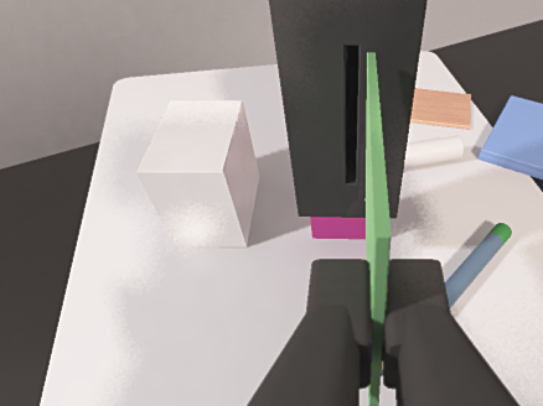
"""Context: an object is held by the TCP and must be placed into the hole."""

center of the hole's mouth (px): [351, 125]
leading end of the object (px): [369, 135]
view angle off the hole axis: 32 degrees
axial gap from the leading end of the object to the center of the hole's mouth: 7.4 mm
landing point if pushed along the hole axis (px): [369, 122]

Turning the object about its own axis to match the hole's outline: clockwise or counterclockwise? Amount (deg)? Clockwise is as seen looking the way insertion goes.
clockwise, 1 degree

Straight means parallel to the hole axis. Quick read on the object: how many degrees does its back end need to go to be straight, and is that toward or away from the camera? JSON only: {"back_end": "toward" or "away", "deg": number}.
{"back_end": "away", "deg": 8}

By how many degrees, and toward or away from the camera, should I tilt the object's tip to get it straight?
8 degrees, toward the camera.

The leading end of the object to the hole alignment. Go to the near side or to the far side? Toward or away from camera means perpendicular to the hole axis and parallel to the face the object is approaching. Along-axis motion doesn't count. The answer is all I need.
far side
